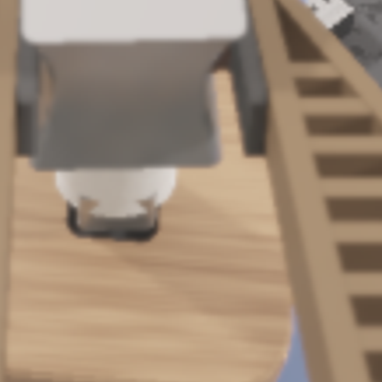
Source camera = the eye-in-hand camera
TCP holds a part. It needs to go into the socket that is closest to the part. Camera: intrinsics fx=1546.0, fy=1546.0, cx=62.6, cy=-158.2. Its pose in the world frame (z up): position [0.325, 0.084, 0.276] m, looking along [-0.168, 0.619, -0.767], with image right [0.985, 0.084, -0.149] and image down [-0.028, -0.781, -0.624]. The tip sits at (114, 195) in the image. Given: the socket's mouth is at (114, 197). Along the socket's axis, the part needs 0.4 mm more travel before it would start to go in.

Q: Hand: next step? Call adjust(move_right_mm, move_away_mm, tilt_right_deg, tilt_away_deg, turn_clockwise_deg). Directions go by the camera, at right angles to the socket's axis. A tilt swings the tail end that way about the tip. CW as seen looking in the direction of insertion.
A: adjust(0.0, 0.0, 0, 0, 6)
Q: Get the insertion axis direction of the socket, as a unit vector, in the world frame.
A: [-0.15, 0.00, -0.99]
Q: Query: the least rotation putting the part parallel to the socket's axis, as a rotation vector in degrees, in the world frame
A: [0, 0, 0]
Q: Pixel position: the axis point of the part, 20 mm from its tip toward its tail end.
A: (119, 110)
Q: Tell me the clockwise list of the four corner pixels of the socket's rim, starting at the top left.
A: (74, 154), (159, 161), (155, 241), (67, 234)
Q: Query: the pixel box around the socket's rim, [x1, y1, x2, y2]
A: [67, 154, 159, 241]
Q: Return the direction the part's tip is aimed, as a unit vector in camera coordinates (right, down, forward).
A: [0.00, 0.62, 0.78]
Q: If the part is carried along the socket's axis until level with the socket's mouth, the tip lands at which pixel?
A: (114, 197)
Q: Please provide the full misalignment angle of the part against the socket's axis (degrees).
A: 0
